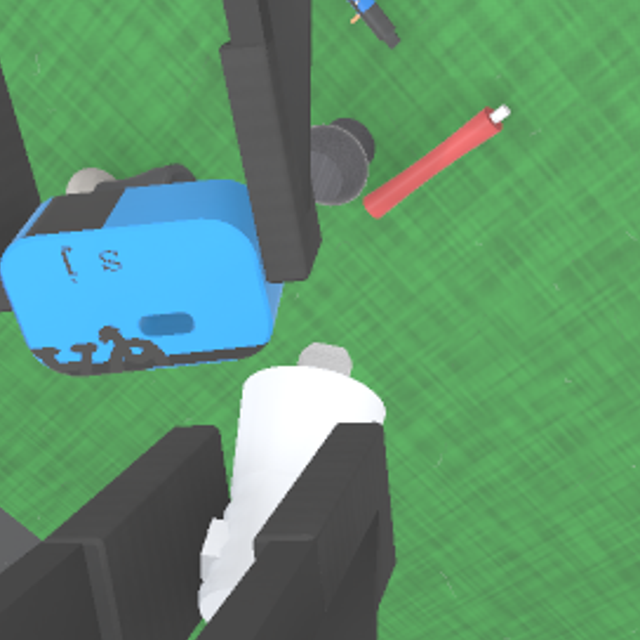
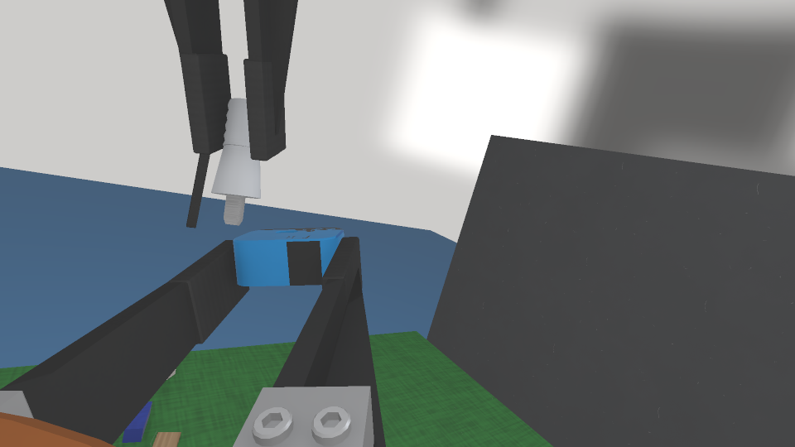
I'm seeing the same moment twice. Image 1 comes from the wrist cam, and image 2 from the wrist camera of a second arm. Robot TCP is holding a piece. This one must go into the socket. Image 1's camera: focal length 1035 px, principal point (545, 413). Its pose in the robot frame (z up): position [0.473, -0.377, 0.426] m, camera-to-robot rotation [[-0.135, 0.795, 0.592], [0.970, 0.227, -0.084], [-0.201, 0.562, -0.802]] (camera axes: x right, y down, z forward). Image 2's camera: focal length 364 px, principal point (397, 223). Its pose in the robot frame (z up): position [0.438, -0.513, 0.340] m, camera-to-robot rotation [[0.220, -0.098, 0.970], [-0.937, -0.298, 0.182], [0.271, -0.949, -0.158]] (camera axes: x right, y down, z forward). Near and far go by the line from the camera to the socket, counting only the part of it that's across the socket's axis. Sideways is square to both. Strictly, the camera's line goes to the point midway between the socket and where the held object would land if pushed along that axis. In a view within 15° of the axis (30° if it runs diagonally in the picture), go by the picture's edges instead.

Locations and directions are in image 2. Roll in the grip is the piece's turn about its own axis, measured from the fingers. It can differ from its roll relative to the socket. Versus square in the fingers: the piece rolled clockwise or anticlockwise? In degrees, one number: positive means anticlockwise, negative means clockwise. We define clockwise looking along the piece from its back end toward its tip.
-16

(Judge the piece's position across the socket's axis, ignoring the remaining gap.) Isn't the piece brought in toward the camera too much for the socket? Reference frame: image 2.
No

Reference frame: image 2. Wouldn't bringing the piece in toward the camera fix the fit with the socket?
Yes

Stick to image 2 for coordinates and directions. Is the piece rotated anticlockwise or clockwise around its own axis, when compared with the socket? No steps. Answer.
Clockwise

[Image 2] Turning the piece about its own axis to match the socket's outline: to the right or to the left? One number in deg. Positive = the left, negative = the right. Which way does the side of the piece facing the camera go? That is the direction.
-16

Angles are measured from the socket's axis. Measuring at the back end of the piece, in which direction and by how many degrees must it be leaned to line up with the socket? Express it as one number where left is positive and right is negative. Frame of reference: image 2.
+11°

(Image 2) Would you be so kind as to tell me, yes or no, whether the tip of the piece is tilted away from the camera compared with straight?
No

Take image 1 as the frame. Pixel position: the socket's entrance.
(166, 325)

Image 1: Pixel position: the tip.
(328, 350)

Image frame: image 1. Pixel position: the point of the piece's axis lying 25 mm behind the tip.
(296, 471)

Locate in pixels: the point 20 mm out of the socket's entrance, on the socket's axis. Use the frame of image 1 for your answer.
(137, 397)

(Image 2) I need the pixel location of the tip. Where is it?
(232, 224)

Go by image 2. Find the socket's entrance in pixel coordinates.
(286, 231)

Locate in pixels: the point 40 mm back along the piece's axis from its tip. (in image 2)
(244, 125)

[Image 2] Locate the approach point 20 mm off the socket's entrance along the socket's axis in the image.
(282, 178)

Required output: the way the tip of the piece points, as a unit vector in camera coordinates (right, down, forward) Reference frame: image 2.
[-0.12, 0.99, -0.02]

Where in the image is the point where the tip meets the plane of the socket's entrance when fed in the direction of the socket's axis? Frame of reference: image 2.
(233, 230)

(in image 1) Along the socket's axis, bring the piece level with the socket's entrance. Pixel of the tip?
(329, 343)

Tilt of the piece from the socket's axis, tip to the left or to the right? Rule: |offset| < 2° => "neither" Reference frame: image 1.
Right

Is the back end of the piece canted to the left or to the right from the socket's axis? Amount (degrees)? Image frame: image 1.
Left, 3°
